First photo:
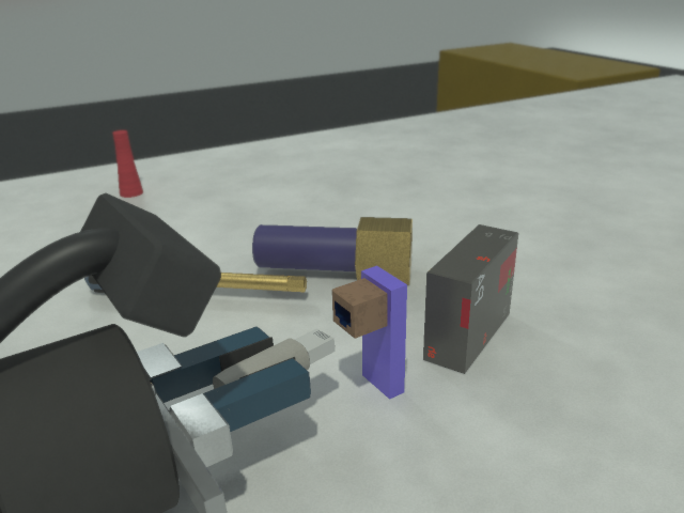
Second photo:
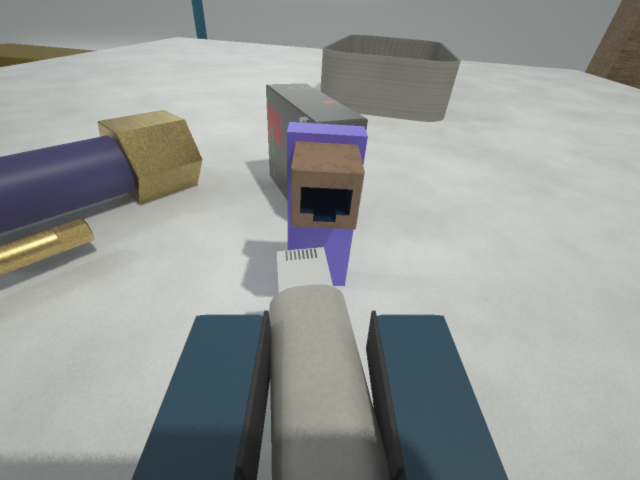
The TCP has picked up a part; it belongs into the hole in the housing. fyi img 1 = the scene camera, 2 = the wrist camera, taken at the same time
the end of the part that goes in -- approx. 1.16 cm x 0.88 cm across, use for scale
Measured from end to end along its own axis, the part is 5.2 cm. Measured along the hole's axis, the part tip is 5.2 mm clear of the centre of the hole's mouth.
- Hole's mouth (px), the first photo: (342, 313)
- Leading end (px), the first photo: (326, 339)
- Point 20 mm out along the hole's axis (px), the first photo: (301, 329)
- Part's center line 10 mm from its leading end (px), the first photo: (308, 348)
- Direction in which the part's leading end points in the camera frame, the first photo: [0.75, -0.32, 0.57]
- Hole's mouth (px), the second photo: (325, 201)
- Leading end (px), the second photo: (300, 258)
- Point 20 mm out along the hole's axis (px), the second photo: (327, 255)
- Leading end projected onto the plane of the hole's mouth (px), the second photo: (301, 245)
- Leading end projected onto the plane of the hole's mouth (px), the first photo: (336, 335)

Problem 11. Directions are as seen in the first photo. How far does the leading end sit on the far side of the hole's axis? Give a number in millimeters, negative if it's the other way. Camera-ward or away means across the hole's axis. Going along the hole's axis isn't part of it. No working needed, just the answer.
12.7

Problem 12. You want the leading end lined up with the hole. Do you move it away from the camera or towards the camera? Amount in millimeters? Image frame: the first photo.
Towards, 12.7 mm

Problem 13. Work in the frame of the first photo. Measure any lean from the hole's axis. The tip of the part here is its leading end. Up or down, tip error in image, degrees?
Up 5°

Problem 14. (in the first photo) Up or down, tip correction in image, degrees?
Down 5°

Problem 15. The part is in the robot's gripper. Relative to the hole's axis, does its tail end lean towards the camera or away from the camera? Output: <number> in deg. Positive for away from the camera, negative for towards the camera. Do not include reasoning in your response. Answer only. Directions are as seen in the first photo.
-6

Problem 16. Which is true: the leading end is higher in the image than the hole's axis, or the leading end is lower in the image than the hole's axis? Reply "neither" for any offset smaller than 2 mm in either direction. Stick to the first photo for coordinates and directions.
Lower

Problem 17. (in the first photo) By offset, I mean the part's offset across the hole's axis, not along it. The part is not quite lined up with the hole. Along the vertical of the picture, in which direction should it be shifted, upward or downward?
Upward

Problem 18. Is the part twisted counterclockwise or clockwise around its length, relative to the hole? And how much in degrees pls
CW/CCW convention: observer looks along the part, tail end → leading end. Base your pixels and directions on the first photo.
Counterclockwise, 3°

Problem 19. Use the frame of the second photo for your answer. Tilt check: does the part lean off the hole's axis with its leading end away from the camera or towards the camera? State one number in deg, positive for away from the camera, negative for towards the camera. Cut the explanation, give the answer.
0

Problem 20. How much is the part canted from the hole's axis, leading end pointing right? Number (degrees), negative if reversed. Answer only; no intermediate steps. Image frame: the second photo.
-8

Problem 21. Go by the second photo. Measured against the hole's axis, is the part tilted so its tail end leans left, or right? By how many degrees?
Right, 8°
